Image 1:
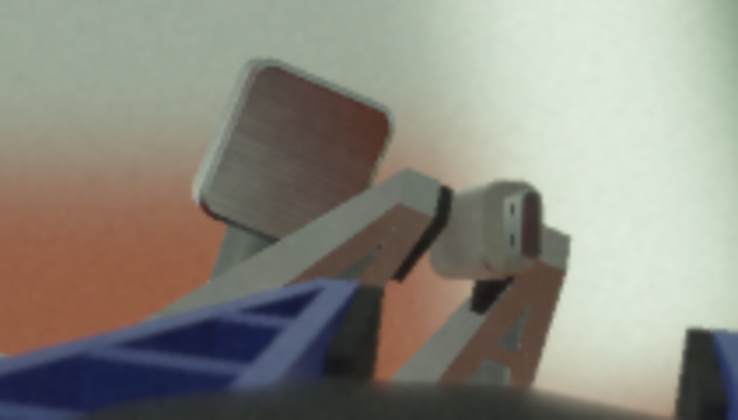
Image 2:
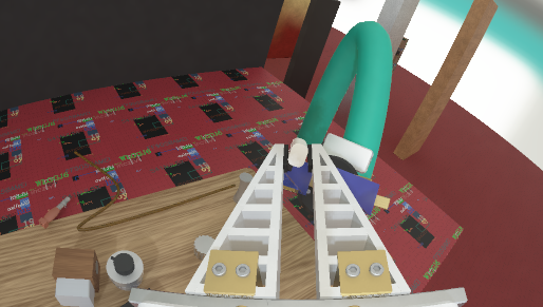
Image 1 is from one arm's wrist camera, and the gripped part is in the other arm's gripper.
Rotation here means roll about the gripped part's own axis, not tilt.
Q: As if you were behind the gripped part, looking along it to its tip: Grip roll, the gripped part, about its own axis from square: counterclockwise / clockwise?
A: clockwise
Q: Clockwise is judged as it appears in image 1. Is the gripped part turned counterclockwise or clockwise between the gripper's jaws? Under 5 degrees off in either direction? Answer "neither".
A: counterclockwise
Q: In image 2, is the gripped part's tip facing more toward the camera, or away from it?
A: away
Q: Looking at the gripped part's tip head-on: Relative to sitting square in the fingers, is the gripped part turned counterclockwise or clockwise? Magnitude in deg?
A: counterclockwise, 19 degrees
